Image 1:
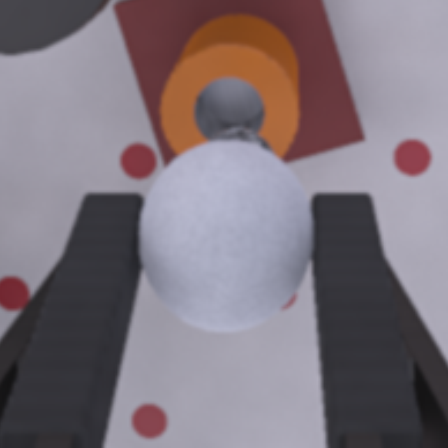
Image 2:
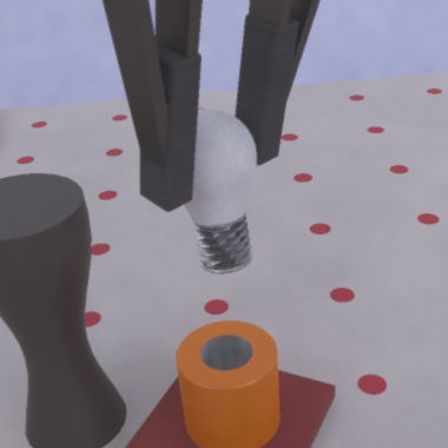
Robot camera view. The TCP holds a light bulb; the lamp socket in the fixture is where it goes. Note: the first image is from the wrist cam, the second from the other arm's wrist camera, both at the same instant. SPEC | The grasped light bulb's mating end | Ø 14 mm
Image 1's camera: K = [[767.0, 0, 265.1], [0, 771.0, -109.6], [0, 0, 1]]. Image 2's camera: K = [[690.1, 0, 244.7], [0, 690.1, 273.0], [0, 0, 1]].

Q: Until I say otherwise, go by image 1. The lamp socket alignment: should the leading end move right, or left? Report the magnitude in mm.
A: 3.7 mm left
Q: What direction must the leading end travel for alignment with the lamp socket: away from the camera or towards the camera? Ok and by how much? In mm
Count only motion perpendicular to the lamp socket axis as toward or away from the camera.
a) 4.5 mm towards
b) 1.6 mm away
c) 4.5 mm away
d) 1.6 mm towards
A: b
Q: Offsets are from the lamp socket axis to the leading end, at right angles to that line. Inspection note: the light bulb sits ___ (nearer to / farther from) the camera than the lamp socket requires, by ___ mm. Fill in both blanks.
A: Nearer to, 1.6 mm
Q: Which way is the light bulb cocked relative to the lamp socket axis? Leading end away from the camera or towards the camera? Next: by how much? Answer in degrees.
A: 8° away
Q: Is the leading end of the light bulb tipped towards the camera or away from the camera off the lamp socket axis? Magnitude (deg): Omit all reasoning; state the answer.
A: 8° away
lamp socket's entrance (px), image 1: (229, 112)
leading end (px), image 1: (237, 168)
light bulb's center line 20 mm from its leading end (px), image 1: (230, 208)
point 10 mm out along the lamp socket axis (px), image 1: (224, 131)
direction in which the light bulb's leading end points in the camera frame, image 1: [0.02, 0.07, 1.00]
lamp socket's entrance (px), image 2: (226, 352)
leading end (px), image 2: (227, 261)
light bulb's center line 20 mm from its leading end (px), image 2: (214, 191)
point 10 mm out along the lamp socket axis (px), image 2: (224, 324)
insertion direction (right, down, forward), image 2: [0.05, 0.81, 0.58]
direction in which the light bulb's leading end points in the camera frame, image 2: [0.14, 0.86, 0.48]
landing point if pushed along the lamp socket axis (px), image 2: (233, 343)
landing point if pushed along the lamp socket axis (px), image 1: (248, 109)
